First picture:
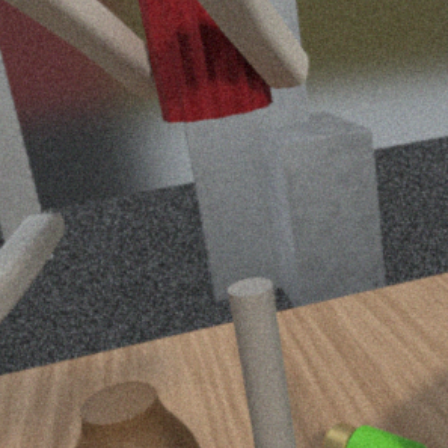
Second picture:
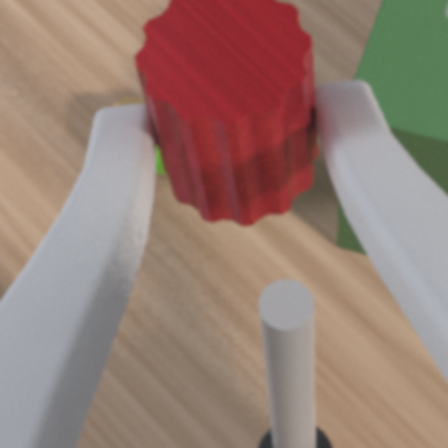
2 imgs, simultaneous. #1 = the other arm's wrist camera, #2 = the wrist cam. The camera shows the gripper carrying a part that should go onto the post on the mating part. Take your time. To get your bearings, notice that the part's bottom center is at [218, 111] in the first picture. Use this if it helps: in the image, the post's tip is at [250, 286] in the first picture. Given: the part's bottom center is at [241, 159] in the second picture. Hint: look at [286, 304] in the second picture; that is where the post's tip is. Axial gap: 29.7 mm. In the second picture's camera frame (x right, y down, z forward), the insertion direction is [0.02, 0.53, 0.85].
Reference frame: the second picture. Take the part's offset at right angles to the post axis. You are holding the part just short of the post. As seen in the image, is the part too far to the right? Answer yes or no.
No
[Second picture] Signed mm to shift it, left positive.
-4.3 mm
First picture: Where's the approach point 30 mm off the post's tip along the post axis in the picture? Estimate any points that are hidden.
[222, 115]
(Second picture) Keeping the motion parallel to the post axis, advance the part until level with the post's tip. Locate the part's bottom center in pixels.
[253, 268]
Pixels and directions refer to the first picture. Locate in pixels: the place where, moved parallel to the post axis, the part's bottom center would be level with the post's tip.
[244, 272]
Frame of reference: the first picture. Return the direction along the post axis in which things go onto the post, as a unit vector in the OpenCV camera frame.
[0.12, 0.94, 0.32]
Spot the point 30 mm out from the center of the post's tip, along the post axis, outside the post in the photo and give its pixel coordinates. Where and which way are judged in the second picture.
[279, 197]
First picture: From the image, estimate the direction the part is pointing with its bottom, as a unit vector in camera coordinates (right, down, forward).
[0.15, 0.94, 0.30]
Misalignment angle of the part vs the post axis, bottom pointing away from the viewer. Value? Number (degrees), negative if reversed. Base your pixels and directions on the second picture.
-0.3
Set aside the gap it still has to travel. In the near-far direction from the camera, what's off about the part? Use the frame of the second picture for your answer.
It's too far from the camera.
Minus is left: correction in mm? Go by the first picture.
0.6 mm
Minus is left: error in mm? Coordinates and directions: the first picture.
-0.6 mm
